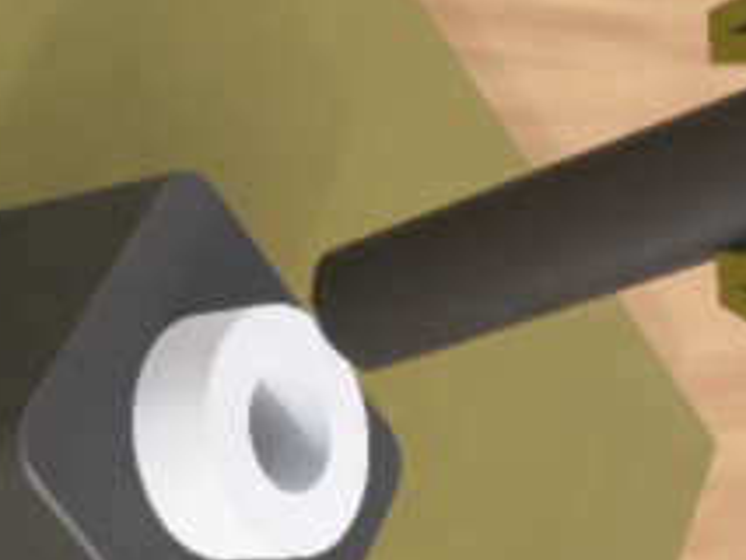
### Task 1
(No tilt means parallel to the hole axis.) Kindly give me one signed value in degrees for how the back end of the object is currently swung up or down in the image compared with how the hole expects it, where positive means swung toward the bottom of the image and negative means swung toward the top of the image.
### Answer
-9.5°

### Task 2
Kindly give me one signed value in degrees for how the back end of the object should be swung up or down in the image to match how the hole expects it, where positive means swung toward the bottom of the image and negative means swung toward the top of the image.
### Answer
+9.5°

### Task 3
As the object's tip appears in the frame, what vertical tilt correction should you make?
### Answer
Tip tilted up

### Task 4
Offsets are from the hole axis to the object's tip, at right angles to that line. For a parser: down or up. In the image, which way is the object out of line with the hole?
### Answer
up

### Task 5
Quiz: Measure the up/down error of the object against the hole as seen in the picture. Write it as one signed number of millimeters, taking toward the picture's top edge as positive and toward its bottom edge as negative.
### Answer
+7.1 mm
